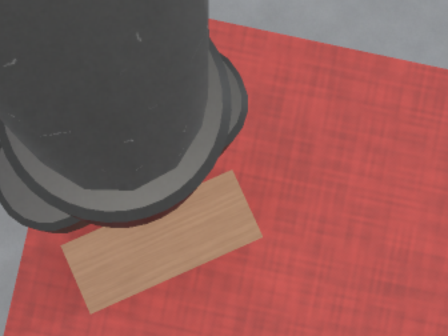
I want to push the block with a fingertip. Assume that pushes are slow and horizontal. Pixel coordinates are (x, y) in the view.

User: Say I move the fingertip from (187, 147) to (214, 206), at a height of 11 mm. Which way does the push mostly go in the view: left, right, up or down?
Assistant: down

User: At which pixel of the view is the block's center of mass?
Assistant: (160, 241)

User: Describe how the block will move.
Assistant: It slides, and turns clockwise by about 20° (seen from above).
